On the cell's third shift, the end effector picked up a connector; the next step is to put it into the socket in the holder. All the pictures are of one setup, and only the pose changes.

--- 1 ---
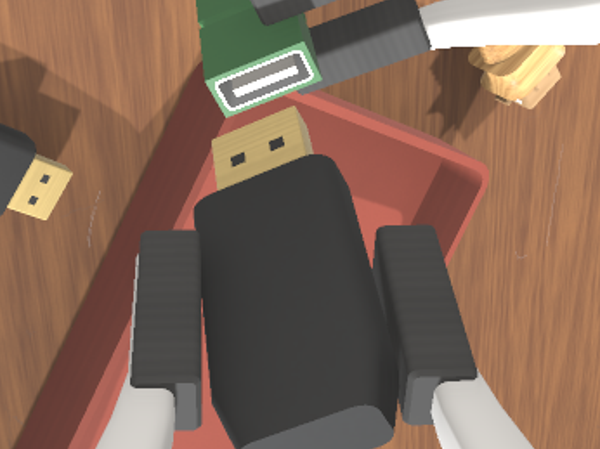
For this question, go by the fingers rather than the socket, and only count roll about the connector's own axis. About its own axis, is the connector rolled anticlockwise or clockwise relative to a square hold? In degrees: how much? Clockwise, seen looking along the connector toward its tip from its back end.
anticlockwise, 25°
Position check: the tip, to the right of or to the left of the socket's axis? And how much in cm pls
left, 0.19 cm
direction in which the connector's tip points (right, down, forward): [-0.10, -0.60, 0.79]

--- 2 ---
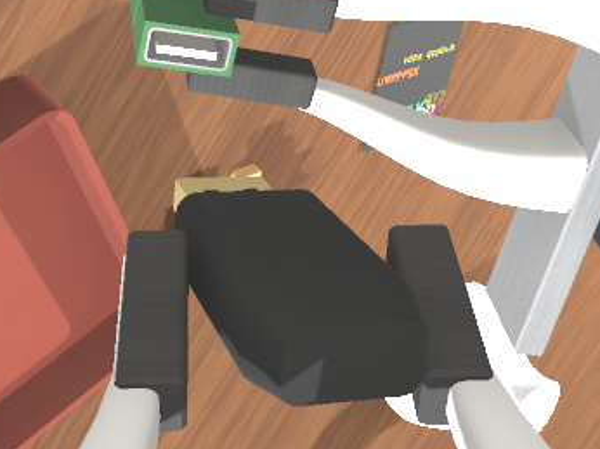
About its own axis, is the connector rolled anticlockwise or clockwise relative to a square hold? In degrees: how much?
clockwise, 6°
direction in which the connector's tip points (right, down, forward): [-0.29, -0.22, 0.93]

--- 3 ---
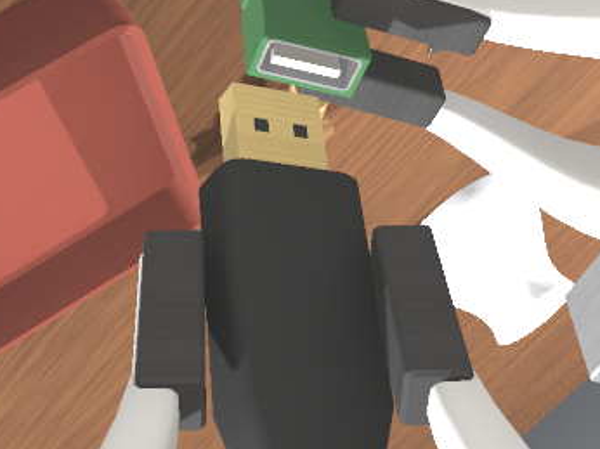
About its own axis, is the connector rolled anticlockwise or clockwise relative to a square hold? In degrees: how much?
clockwise, 23°
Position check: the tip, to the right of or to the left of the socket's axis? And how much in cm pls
left, 0.58 cm
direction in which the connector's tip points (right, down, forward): [-0.07, -0.83, 0.56]

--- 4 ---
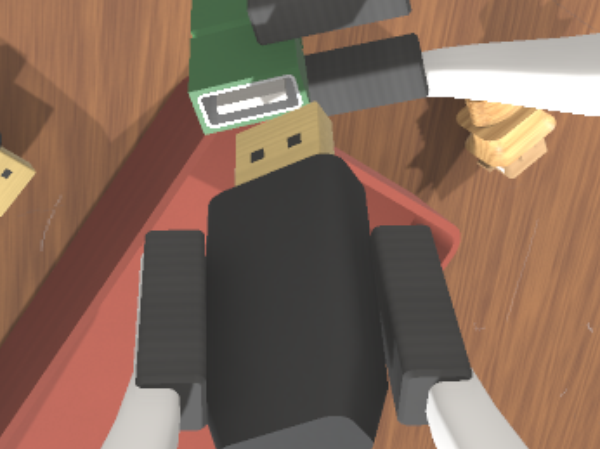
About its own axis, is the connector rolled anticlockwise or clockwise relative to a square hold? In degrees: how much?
anticlockwise, 31°
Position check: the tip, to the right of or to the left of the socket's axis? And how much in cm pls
right, 0.41 cm
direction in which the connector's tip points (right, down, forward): [0.02, -0.64, 0.77]

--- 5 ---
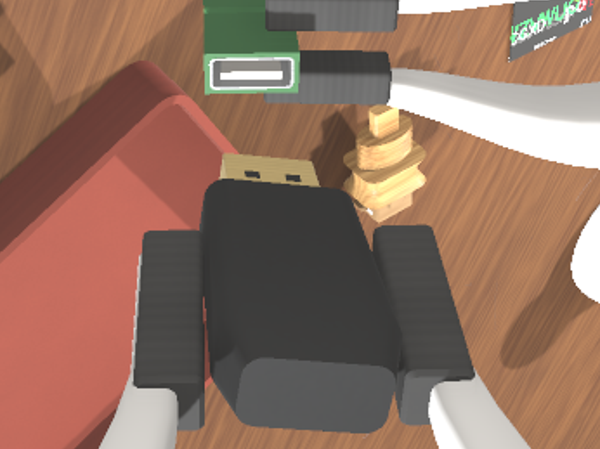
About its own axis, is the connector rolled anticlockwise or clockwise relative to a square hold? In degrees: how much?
clockwise, 8°
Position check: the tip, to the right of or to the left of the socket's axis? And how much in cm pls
right, 0.07 cm
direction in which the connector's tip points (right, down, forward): [-0.07, -0.36, 0.93]

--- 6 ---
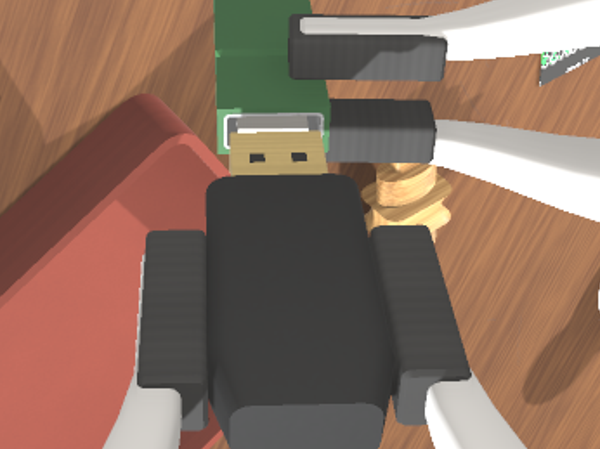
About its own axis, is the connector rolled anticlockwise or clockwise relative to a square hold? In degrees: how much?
0°
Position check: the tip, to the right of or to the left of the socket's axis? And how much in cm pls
0.00 cm
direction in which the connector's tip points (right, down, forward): [-0.02, -0.53, 0.85]

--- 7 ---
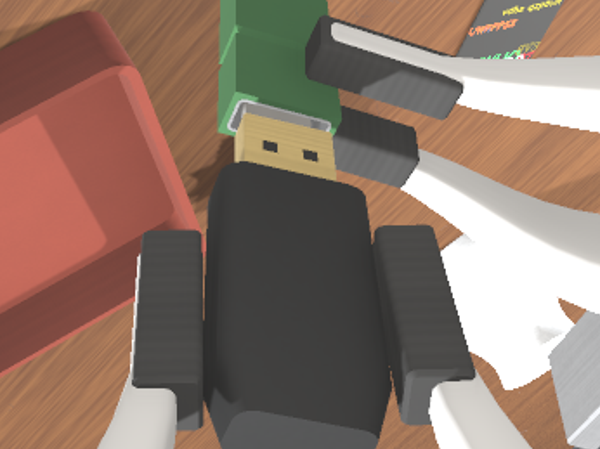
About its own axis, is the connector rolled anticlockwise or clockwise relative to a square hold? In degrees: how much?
clockwise, 17°
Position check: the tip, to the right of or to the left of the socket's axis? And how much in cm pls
right, 0.05 cm
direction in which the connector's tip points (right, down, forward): [0.01, -0.60, 0.80]

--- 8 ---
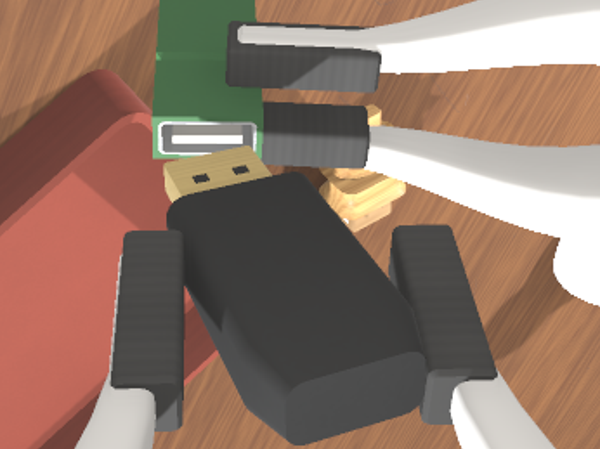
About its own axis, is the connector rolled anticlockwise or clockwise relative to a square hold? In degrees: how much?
anticlockwise, 2°
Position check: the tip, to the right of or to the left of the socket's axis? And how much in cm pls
0.00 cm
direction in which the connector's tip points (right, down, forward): [-0.33, -0.39, 0.86]
